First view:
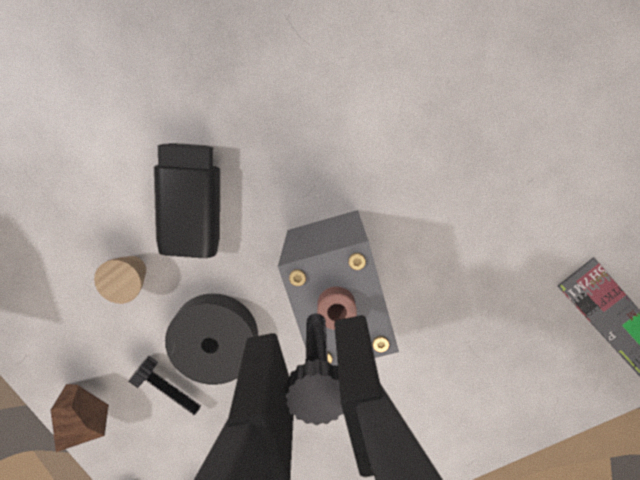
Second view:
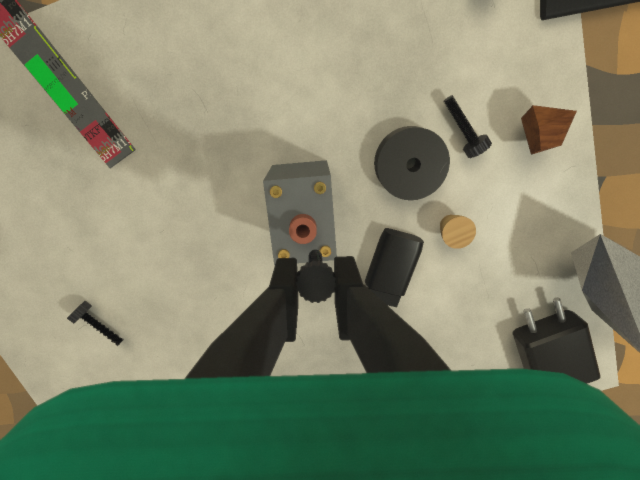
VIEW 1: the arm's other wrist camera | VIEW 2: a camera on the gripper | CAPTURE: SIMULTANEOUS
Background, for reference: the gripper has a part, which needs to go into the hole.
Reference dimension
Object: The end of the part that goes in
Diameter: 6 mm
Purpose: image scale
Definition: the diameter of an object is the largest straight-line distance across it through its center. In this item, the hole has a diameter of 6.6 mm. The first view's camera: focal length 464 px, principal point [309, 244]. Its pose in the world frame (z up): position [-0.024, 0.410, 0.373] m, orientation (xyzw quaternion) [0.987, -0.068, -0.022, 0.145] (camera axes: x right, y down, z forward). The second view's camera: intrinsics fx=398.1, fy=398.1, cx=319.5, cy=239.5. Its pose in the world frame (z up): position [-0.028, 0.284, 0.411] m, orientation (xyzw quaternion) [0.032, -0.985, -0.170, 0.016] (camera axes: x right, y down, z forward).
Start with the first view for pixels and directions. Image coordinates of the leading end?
[316, 321]
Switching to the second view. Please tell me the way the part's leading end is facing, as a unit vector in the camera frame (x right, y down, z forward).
[-0.02, -0.26, 0.97]
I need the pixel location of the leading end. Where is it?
[315, 255]
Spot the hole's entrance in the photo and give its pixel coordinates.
[302, 231]
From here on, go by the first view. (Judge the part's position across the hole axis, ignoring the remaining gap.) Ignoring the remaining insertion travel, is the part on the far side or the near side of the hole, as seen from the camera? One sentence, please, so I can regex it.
It is on the near side.
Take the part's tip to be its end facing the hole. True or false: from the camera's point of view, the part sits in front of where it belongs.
True
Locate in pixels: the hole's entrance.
[337, 312]
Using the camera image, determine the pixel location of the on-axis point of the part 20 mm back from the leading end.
[316, 362]
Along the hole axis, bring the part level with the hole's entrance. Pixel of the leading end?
[316, 299]
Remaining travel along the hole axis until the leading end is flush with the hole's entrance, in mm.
16.1 mm
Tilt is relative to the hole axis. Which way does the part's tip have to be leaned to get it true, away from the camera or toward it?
Away
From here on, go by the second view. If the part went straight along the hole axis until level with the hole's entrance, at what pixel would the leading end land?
[314, 243]
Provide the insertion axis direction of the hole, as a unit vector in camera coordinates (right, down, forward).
[-0.02, -0.34, 0.94]
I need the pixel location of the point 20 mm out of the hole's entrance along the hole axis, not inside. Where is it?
[301, 246]
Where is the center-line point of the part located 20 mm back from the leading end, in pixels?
[315, 270]
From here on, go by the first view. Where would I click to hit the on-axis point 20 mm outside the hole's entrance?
[339, 342]
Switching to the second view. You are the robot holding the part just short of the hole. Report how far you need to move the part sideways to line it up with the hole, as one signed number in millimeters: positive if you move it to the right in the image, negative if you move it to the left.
-5.8 mm
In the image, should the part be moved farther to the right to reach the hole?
No
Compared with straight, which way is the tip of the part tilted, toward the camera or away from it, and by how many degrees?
Away from the camera, 5°
